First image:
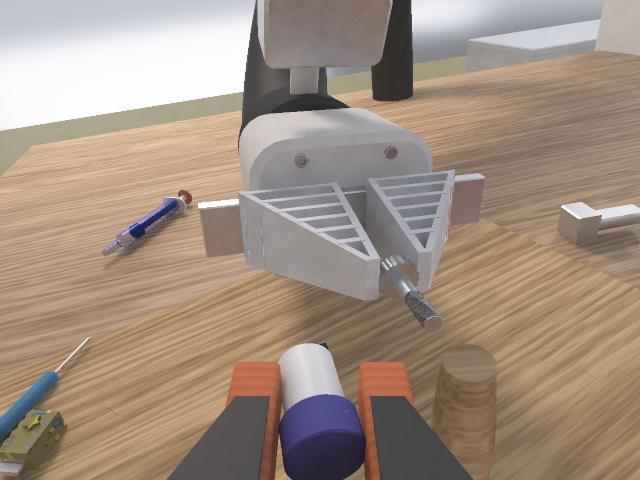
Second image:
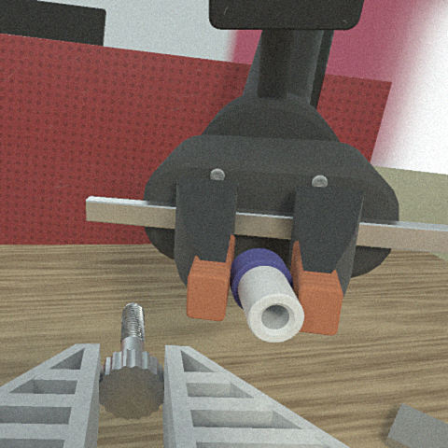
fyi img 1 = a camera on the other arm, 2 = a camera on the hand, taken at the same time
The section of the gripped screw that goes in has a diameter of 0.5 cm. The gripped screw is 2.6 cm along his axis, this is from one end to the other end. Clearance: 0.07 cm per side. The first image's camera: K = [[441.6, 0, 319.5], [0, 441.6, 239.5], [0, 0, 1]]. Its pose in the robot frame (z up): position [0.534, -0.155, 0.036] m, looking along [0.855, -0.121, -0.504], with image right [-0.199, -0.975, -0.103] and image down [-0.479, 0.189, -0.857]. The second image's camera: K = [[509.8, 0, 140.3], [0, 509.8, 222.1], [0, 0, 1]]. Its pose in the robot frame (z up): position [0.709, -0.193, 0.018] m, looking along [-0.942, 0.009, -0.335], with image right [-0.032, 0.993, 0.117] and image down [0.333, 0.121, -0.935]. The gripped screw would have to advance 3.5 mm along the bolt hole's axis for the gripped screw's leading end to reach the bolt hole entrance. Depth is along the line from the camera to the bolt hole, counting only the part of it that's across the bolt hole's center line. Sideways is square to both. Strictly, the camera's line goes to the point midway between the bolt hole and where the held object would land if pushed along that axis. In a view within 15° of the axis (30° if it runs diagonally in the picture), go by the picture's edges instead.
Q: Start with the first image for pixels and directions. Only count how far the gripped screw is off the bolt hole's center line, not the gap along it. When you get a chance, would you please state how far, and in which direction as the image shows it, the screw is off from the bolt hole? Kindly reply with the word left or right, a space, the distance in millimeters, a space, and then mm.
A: right 31.2 mm

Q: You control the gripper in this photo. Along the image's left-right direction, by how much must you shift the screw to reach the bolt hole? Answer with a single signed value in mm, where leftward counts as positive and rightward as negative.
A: +31.2 mm

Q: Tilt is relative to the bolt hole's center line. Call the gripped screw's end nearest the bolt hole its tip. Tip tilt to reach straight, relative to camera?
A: 3° away from the camera.

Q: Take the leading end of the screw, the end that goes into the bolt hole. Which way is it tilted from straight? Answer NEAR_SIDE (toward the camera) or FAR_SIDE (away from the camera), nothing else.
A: NEAR_SIDE
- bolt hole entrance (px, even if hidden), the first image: (304, 363)
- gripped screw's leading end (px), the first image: (433, 324)
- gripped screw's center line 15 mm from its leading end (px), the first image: (408, 292)
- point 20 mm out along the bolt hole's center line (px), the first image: (291, 308)
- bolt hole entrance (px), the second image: (276, 319)
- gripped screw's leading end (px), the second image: (133, 312)
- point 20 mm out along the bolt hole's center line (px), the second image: (299, 373)
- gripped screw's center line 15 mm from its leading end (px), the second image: (132, 355)
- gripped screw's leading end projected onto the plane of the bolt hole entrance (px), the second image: (134, 304)
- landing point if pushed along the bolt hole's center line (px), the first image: (439, 334)
